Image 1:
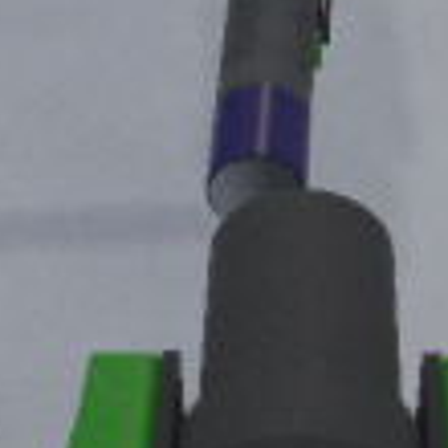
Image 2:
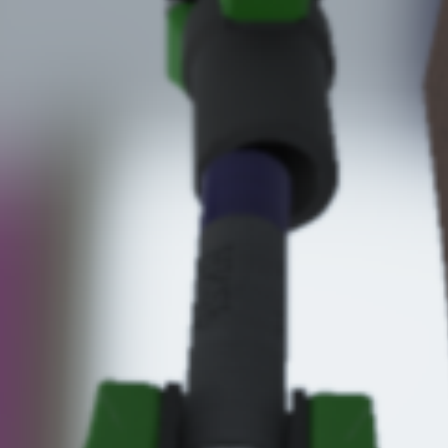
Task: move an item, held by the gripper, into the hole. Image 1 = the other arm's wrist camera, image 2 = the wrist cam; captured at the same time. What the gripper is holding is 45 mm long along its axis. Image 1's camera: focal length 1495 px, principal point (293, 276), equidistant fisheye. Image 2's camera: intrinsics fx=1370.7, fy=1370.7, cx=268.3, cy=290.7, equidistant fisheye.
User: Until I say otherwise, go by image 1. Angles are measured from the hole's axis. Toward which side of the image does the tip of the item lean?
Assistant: Left

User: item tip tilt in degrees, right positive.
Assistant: -2

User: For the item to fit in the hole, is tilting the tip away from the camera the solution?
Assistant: No

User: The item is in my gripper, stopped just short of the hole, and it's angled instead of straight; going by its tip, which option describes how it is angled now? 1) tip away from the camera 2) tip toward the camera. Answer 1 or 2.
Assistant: 1

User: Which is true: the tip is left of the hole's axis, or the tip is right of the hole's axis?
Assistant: Left

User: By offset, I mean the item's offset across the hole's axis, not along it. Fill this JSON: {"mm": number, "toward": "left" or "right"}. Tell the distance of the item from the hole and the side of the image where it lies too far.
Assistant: {"mm": 4.7, "toward": "left"}

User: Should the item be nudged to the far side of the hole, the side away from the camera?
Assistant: Yes

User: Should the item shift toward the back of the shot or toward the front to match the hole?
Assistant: Toward the back
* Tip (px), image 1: (256, 194)
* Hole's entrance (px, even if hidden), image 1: (301, 256)
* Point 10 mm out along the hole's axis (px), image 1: (302, 192)
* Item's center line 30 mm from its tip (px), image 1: (270, 18)
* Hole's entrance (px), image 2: (266, 182)
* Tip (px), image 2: (246, 183)
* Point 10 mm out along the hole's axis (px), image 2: (269, 235)
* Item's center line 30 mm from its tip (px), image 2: (237, 370)
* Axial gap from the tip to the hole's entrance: 6.1 mm
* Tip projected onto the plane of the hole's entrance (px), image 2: (244, 152)
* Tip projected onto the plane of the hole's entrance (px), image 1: (254, 234)

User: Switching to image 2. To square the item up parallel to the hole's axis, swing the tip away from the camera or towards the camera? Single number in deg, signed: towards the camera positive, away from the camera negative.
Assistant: -1

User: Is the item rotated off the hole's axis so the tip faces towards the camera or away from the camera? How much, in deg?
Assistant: Towards, 1°
